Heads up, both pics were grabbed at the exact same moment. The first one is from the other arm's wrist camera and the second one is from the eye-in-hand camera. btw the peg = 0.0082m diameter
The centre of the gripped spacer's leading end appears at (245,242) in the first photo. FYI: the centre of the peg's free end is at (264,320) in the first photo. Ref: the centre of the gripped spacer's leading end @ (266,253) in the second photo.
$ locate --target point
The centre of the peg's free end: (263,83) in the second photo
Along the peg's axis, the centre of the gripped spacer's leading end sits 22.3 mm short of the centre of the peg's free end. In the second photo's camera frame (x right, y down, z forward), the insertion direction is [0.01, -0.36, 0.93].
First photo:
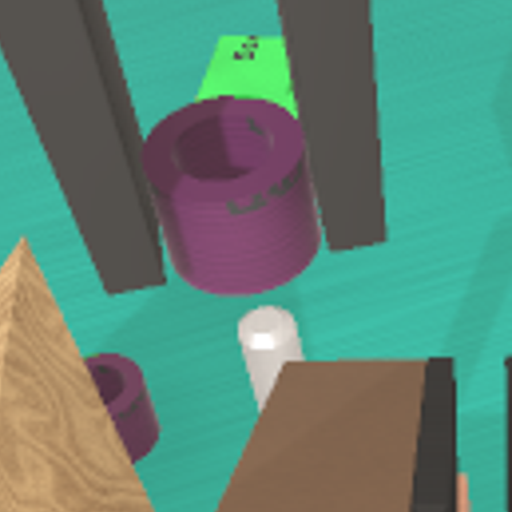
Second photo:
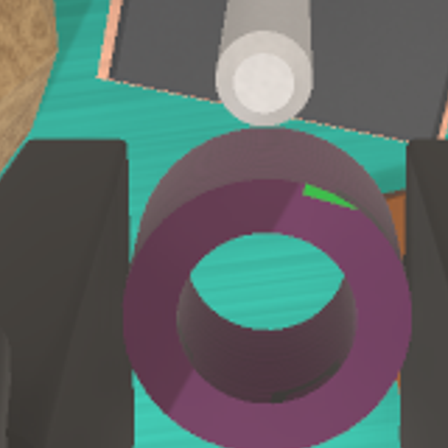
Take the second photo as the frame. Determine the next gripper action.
Move the gripped spacer 7.4 mm toward the top of the picture. Then push it straight on.
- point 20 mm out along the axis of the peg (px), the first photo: (237,216)
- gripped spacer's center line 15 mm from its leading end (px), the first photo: (223,148)
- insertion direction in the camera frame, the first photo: [0.05, 0.58, 0.82]
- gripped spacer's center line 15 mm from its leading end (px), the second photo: (266,318)
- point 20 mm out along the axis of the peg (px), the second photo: (260,147)
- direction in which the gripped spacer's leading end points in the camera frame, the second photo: [0.00, -0.33, 0.94]
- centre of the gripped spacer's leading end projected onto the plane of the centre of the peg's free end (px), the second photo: (270,169)
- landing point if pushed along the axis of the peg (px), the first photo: (275,358)
